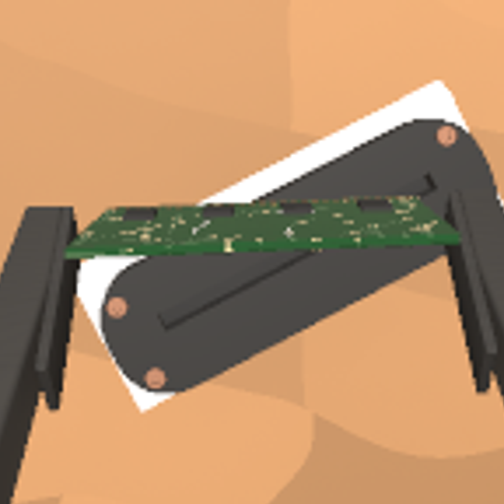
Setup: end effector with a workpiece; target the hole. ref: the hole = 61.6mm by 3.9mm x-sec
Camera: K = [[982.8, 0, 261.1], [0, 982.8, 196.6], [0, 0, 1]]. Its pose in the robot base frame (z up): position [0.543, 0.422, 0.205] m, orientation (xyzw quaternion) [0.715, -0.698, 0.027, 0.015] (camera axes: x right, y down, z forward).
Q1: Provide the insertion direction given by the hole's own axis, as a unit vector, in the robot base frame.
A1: [0.10, 0.05, -0.99]

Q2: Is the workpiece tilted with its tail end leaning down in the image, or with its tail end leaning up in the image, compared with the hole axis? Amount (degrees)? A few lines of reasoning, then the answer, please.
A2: Leading end at [261, 205]
30 mm back along its center line: [261, 231]
If it were straight, that would be at [281, 222]
The difference has a component of 9.1 px down in the image
At about 6.07 px/mm, that's 9.1 / 6.07 = 1.5 mm
Its tail end leans asin(1.5 / 30) = 3° that way, so its leading end points up in the image
So: 3° down

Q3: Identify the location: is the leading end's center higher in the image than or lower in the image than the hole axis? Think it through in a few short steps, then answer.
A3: Leading end at [261, 205], hole at [298, 251]
Gap along the axis ≈ 4.5 mm
Pushed straight in, it lands at [258, 203]
Its miss has a component of 48.4 px up in the image
Scale that way ≈ 4.98 px/mm
Offset = 48.4 / 4.98 = 9.7 mm
So: Higher

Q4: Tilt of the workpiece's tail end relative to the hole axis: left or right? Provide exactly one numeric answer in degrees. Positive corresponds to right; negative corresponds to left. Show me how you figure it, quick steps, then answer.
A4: Leading end at [261, 205]
30 mm back along its center line: [261, 231]
If it were straight, that would be at [281, 222]
The difference has a component of 19.1 px left
At about 6.06 px/mm, that's 19.1 / 6.06 = 3.2 mm
Its tail end leans asin(3.2 / 30) = 6° that way, so its leading end points right
So: -6

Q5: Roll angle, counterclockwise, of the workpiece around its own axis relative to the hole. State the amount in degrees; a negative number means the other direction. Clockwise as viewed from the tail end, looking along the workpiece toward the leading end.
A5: -25

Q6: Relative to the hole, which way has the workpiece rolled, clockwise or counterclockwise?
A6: Clockwise

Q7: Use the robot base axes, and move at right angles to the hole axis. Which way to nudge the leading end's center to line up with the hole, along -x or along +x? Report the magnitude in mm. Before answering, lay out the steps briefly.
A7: Move right ≈ 8.0 mm, along [0.03, -1.00, -0.05]
Move down in the image ≈ 9.7 mm, along [-0.99, -0.03, -0.10]
x: 8.0 × 0.03 + 9.7 × -0.99 = -9.4 mm
So: 9.4 mm -x

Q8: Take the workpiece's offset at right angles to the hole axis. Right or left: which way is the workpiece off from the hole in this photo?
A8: It's off to the left.

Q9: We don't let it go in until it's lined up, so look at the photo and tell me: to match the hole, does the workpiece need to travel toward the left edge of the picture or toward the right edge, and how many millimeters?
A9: Toward the right edge, 8.0 mm
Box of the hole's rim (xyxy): [156, 172, 437, 331]
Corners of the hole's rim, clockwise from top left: [156, 314], [429, 172], [437, 189], [165, 331]
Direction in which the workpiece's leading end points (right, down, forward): [0.00, -0.13, 0.99]
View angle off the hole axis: 12°
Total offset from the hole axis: 12.6 mm
